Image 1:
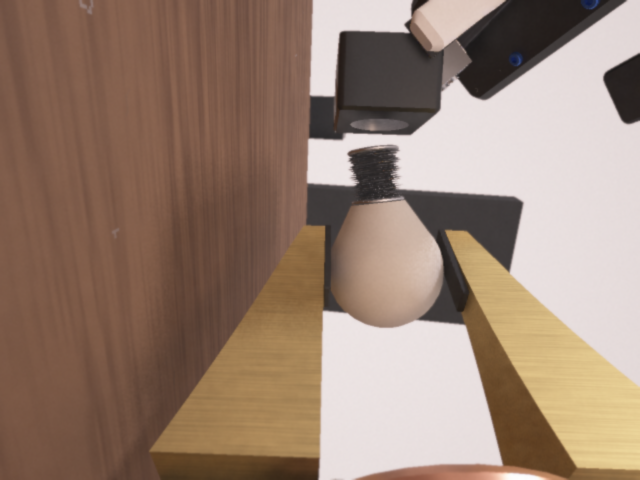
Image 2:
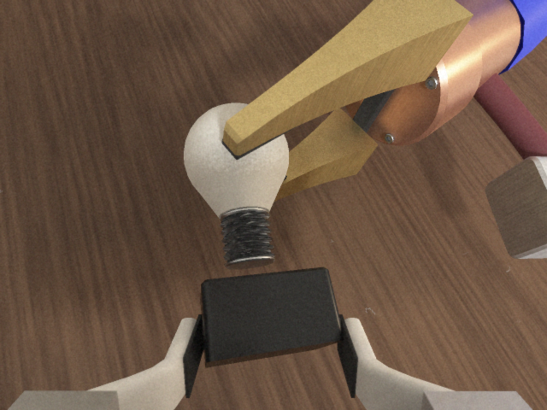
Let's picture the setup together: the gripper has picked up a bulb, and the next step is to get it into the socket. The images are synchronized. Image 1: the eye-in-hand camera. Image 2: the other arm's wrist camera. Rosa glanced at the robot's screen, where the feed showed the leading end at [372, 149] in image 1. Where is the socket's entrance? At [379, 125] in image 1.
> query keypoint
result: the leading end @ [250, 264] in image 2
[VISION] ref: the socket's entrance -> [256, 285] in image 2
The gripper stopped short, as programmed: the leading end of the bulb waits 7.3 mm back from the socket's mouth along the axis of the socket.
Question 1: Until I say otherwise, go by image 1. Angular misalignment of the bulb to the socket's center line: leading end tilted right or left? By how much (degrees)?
Left, 8°

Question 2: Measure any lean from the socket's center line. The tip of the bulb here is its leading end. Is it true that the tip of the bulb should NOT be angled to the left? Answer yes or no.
yes

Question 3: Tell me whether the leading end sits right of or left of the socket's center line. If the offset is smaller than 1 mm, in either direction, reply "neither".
Left

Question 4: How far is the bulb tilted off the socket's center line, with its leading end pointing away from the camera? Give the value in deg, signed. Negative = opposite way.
-1

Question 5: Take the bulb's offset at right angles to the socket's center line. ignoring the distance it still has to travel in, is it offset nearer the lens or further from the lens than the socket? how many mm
further from the lens, 0.6 mm

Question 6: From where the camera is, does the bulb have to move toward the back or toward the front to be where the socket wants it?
front
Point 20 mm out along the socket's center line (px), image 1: [376, 189]
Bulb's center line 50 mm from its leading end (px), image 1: [387, 304]
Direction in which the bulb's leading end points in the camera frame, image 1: [-0.11, -0.99, -0.08]
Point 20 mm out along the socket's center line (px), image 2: [248, 226]
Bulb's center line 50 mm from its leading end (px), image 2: [233, 128]
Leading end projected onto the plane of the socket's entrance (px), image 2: [253, 287]
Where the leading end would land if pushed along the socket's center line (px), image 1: [373, 125]

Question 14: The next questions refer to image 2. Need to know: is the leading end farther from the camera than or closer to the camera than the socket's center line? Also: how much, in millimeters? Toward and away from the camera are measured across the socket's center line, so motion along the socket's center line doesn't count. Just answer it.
Farther, 1.5 mm

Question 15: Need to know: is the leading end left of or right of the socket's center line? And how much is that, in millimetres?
Left, 1.1 mm

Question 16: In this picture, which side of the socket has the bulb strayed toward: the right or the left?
It has strayed toward the left.

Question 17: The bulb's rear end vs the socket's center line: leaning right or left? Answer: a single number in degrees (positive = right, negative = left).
1

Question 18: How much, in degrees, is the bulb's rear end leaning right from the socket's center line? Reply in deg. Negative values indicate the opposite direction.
1
